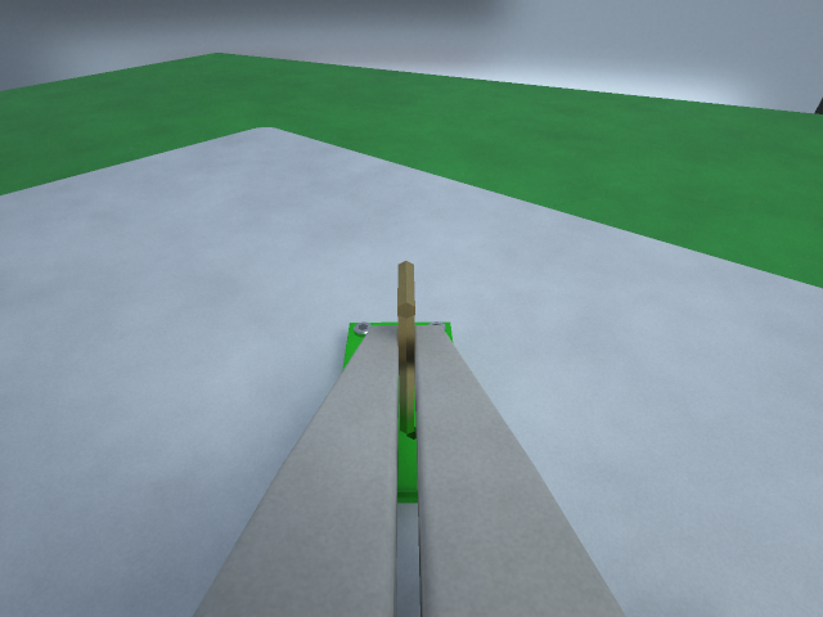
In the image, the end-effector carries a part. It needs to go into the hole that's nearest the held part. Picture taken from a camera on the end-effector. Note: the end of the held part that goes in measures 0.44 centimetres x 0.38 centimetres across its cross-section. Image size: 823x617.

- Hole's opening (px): (413, 432)
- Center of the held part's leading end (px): (407, 428)
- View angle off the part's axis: 38°
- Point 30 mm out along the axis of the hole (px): (414, 354)
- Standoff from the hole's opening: 4.2 mm
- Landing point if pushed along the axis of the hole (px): (407, 437)
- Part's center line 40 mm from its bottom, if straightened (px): (406, 312)
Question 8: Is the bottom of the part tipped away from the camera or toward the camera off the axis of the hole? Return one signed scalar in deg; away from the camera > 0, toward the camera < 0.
0
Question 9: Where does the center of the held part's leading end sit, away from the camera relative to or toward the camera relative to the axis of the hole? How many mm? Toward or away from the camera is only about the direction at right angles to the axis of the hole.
Toward, 1.6 mm
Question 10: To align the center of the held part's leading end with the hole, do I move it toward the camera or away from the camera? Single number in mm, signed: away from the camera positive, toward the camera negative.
+1.6
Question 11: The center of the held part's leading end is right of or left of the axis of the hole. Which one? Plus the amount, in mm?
Left, 1.8 mm
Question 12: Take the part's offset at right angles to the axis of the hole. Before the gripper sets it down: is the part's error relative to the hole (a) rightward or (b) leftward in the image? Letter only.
b
